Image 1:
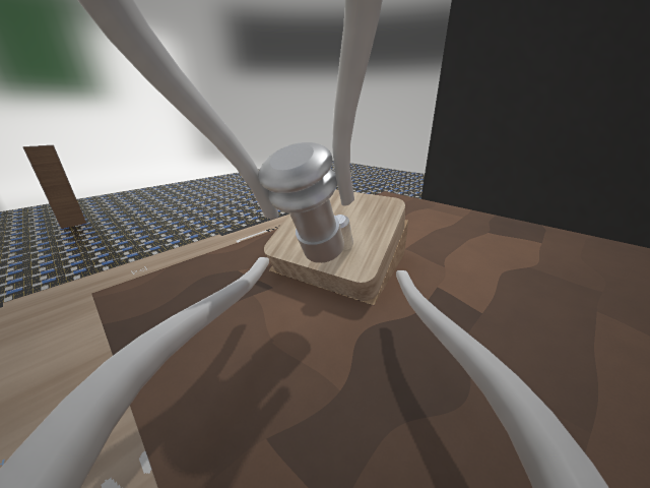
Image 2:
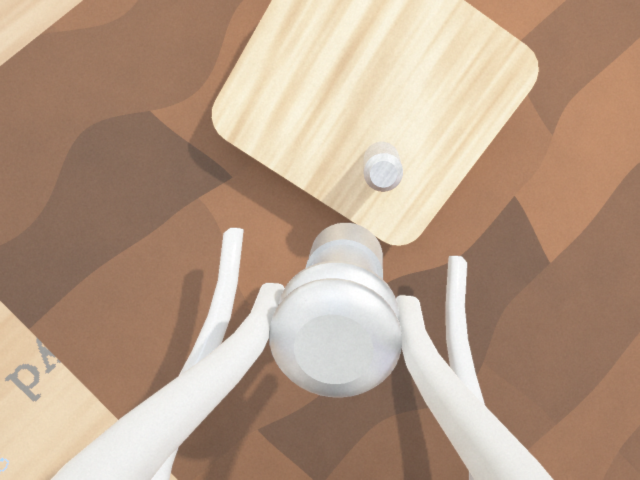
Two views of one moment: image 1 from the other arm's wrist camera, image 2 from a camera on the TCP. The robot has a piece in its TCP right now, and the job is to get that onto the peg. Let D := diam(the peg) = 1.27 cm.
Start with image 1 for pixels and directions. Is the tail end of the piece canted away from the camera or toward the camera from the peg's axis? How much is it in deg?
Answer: Toward, 1 deg
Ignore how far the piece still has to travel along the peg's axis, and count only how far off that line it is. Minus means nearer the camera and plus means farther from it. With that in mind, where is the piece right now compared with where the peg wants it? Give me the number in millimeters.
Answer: -25.4 mm
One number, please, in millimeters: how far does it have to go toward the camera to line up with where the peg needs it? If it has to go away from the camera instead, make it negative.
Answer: -25.4 mm
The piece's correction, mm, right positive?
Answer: 13.0 mm
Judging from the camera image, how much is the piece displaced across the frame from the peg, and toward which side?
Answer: 13.0 mm toward the left
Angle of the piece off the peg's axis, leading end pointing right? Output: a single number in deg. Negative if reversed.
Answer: +1
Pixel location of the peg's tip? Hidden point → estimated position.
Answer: (339, 219)
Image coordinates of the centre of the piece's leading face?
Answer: (323, 246)
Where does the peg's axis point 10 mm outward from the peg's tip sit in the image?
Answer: (336, 207)
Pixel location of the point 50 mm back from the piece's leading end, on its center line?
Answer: (297, 172)
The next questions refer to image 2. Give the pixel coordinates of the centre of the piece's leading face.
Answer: (346, 256)
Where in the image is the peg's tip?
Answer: (383, 174)
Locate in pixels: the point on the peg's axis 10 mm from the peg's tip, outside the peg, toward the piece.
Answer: (384, 181)
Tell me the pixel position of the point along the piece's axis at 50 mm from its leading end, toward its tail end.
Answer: (335, 333)
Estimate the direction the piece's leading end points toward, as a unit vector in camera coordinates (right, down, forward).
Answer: [0.09, -0.34, 0.93]
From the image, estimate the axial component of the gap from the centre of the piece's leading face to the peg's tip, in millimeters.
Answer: 6.2 mm
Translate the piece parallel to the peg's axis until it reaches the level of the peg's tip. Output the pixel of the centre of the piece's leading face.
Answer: (346, 249)
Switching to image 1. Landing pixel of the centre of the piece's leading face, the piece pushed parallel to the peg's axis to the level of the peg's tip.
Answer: (326, 253)
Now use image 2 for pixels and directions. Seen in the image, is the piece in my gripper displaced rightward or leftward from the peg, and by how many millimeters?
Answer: Leftward, 12.2 mm
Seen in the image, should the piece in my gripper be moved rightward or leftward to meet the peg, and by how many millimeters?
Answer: Rightward, 12.2 mm
